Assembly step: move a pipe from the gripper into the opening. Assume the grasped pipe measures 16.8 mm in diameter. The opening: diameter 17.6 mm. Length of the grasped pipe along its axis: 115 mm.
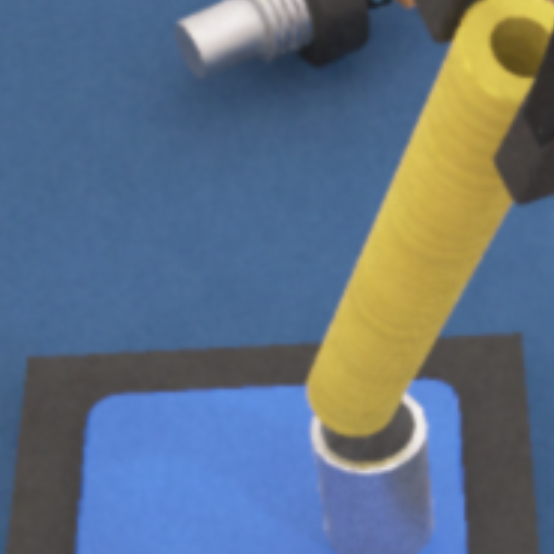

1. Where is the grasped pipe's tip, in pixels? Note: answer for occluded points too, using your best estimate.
(352,393)
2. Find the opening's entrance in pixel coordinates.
(368,426)
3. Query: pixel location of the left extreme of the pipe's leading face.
(307,394)
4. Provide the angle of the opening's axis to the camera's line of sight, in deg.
41°
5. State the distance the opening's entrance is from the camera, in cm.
36.3 cm
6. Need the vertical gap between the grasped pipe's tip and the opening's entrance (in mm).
7.0 mm
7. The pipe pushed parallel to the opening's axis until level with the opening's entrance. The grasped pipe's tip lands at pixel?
(355,418)
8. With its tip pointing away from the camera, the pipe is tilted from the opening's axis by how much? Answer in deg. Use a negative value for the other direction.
+20
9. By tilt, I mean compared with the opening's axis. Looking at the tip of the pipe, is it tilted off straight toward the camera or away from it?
Away
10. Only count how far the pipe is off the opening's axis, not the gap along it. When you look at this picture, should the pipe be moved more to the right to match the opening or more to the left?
right
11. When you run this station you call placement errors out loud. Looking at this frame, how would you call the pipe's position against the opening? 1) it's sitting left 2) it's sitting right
1
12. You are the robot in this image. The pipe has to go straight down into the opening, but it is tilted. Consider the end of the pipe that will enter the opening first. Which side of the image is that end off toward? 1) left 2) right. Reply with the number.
1
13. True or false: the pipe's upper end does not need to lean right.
true
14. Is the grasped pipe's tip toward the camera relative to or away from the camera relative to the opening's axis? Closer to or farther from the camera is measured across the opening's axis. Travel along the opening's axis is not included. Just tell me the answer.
away
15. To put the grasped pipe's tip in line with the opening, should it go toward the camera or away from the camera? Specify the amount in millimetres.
toward, 2.2 mm
